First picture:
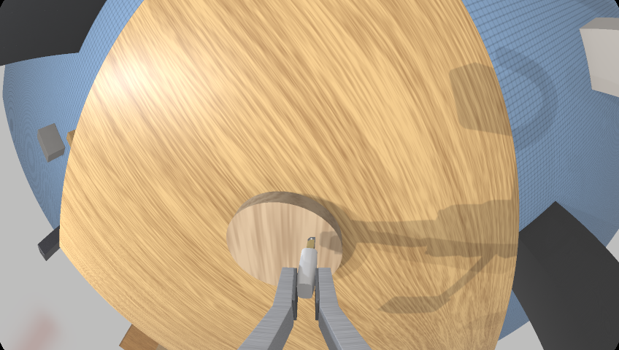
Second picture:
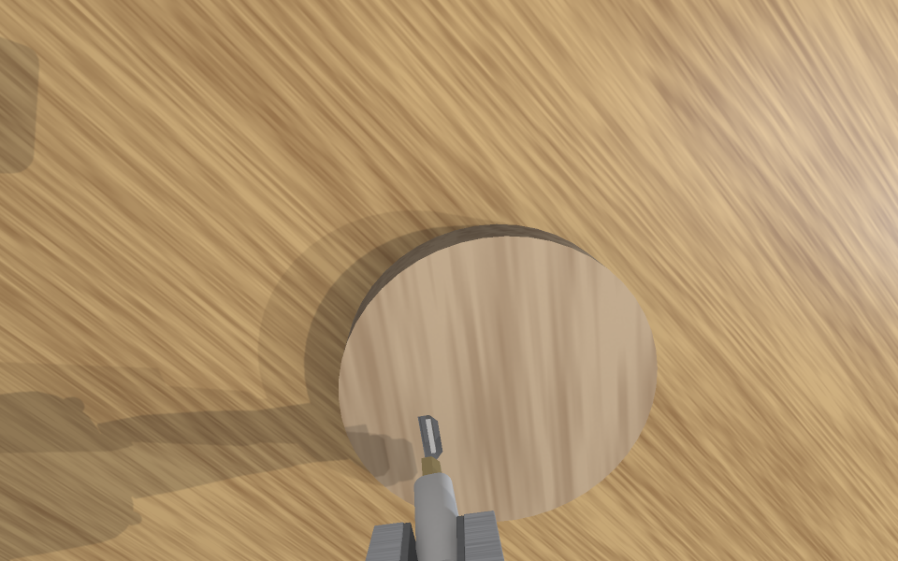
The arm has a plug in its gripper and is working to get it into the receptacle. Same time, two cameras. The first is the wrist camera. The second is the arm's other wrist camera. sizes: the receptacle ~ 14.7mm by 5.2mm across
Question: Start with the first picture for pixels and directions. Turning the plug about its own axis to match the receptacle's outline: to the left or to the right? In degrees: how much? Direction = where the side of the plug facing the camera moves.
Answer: 2 deg right

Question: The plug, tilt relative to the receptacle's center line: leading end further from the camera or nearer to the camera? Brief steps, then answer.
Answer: Leading end at (311, 247)
30 mm back along its center line: (305, 284)
If it were straight, that would be at (306, 283)
The difference has a component of 0.9 px further from the camera
At about 1.07 px/mm, that's 0.9 / 1.07 = 0.8 mm
Its back end leans asin(0.8 / 30) = 2° that way, so its leading end points nearer to the camera
=> nearer

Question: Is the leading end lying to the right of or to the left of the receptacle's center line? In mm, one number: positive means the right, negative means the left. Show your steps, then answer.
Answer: Leading end at (311, 247), receptacle at (311, 244)
Gap along the axis ≈ 9.0 mm
Pushed straight in, it lands at (312, 238)
Its miss has a component of 0.0 px to the right
Scale that way ≈ 1.46 px/mm
Offset = 0.0 / 1.46 = 0.0 mm
=> 0.0

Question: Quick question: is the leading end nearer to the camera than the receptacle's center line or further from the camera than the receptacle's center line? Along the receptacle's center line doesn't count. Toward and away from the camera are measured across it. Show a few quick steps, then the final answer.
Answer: The first picture: leading end at (311, 247), receptacle at (311, 244)
The second picture: leading end at (434, 478), receptacle at (431, 437)
Let g be the gap along the axis, d the offset away from the first picture's camera, and s the offset to the right in the first picture
s ≈ 0.0 mm
In the first picture it looks 1.5 mm out along the axis: 0.68 g + 0.74 d = 1.5
In the second picture it looks 10.3 mm out along the axis: 0.57 g - 0.82 d + 0.04 s = 10.3
Solving: g = 9.0 mm, d = -6.3 mm
=> nearer

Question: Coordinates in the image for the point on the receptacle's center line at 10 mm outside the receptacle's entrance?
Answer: (310, 254)

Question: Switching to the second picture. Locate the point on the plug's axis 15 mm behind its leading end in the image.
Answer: (438, 518)

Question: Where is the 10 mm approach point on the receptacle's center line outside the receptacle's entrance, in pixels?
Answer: (432, 460)

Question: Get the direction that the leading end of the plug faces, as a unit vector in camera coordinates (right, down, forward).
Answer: [-0.09, -0.28, 0.95]

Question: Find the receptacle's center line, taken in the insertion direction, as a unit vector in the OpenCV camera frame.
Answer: [-0.07, -0.31, 0.95]

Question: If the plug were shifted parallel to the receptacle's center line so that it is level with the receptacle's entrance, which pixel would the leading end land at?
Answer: (433, 456)
